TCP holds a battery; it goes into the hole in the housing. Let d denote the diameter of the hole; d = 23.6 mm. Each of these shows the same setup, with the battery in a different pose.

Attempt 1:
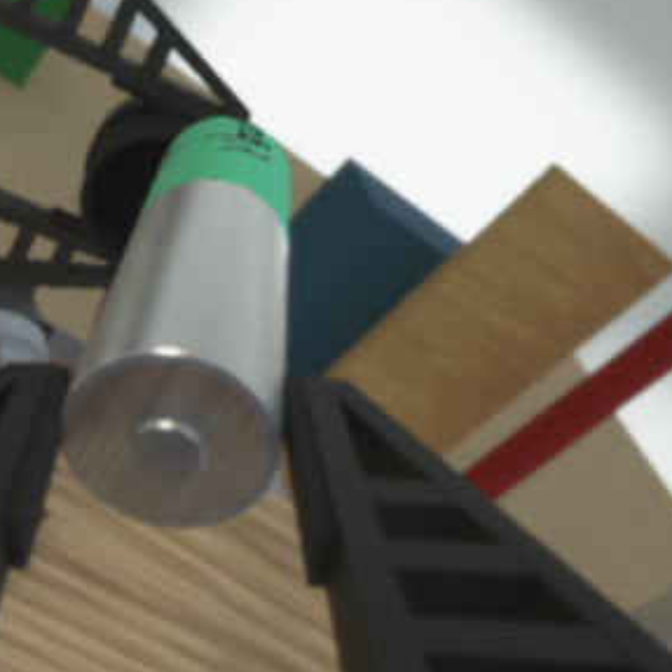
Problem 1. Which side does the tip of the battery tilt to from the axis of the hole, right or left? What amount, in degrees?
right, 5.6°
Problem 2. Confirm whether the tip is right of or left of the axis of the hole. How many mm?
right, 11 mm
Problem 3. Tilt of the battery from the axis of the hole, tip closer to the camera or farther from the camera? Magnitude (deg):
closer, 5.7°
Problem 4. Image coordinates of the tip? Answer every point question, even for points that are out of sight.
(224,179)
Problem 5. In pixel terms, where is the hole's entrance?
(154,207)

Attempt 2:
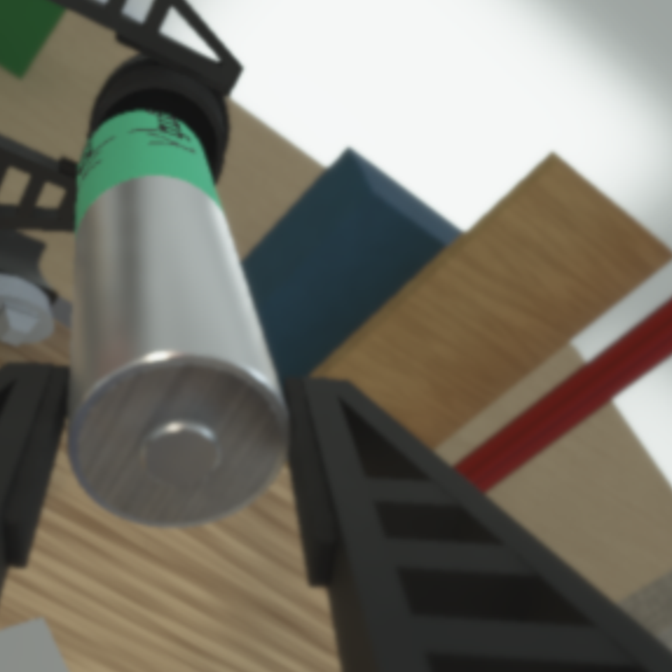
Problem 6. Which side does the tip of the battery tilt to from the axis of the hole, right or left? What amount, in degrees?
left, 6.3°
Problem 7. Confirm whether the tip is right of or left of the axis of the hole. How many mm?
left, 1 mm
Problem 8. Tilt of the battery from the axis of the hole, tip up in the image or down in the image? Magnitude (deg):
up, 5.9°
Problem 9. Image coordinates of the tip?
(142,173)
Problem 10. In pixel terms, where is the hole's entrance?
(155,152)

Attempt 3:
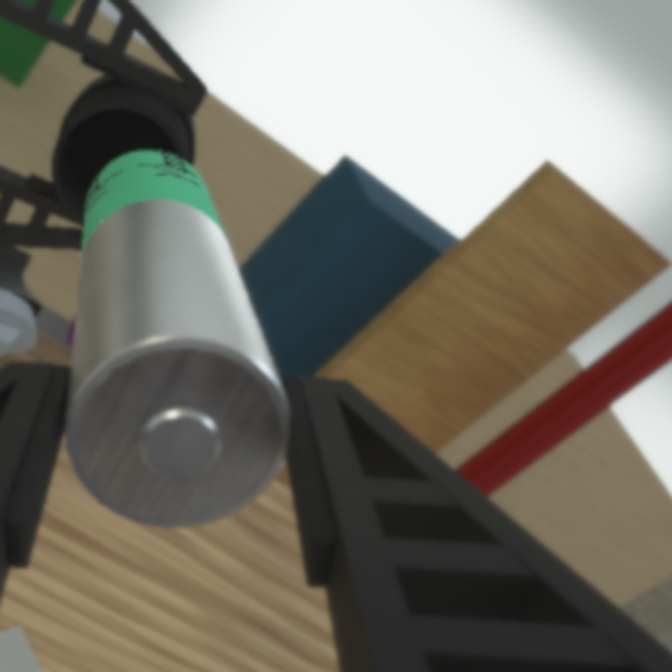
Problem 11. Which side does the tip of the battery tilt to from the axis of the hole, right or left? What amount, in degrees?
left, 5.3°
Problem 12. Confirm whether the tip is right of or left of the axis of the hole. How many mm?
right, 7 mm
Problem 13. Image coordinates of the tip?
(148,211)
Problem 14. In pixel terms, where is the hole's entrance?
(119,171)

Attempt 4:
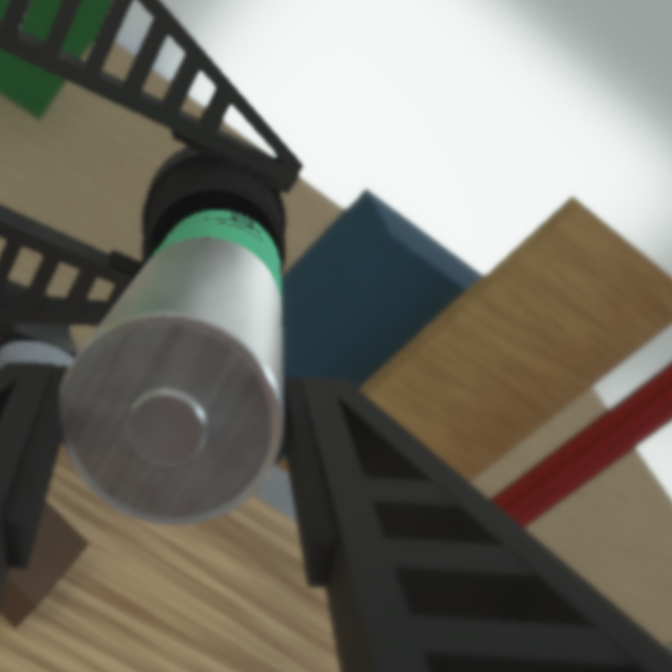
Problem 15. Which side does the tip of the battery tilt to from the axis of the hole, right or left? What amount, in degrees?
right, 3.9°
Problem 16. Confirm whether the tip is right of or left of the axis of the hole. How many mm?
right, 1 mm
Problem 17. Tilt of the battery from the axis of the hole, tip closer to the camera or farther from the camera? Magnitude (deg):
farther, 7.7°
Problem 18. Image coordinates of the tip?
(217,271)
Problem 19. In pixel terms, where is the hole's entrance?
(213,253)

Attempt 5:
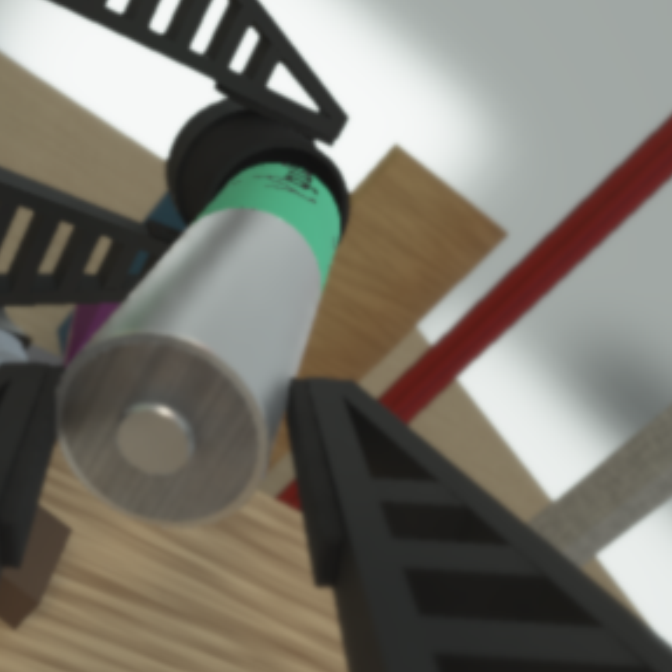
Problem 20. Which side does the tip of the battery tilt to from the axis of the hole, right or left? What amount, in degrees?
right, 24.5°
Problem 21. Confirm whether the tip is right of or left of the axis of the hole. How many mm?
left, 2 mm
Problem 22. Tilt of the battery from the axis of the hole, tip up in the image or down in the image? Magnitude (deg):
down, 1.8°
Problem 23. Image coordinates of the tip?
(275,226)
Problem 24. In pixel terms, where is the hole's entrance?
(276,215)

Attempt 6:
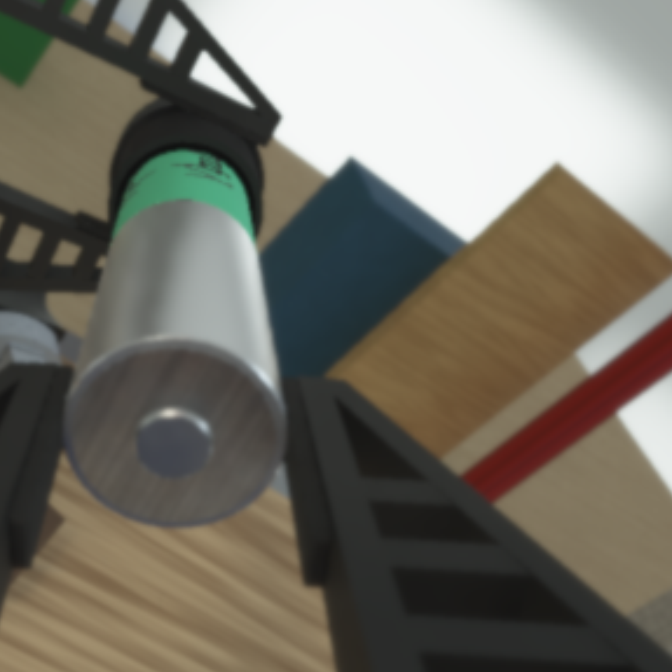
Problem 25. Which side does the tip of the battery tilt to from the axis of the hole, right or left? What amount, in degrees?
0.0°
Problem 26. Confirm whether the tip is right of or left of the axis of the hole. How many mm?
0 mm
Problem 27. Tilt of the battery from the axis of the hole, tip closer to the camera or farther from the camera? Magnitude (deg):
farther, 0.1°
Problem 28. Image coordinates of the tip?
(184,212)
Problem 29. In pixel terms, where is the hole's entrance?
(184,212)
